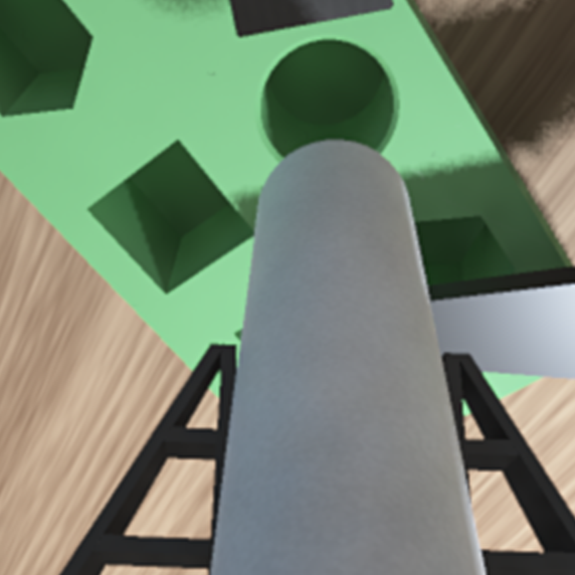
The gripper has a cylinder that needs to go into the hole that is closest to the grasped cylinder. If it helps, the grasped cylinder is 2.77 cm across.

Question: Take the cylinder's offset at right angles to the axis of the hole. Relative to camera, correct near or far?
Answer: Near
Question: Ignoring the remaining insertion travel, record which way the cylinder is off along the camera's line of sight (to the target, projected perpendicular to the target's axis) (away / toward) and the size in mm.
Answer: Away, 1.1 mm
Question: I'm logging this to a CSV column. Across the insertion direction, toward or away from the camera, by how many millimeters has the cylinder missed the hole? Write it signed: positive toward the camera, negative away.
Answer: -1.1
